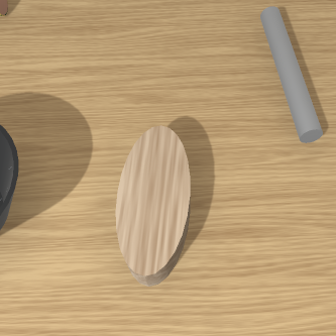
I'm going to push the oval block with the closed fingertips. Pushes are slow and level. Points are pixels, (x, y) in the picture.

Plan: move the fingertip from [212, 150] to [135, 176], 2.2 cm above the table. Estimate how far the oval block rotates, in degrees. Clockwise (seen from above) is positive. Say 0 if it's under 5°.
-34

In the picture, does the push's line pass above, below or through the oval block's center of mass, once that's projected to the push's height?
Above it

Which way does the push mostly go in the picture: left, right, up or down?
left
